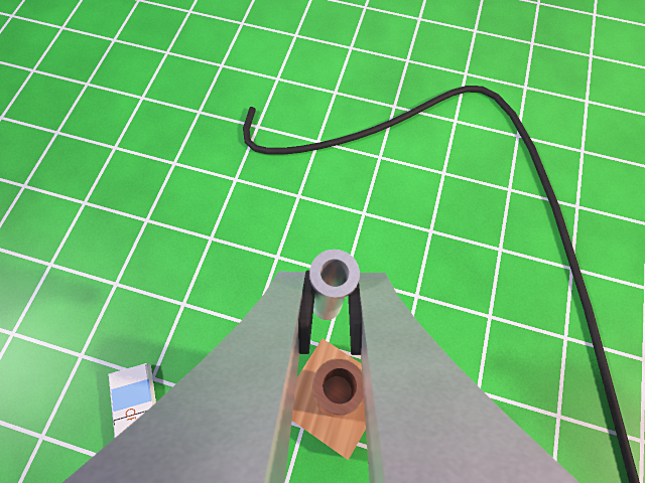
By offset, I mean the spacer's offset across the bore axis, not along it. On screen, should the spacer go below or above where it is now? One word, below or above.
below
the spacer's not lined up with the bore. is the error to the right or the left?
to the left
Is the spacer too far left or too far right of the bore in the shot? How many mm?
Left, 3.8 mm
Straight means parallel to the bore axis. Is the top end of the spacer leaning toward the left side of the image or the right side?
Right side
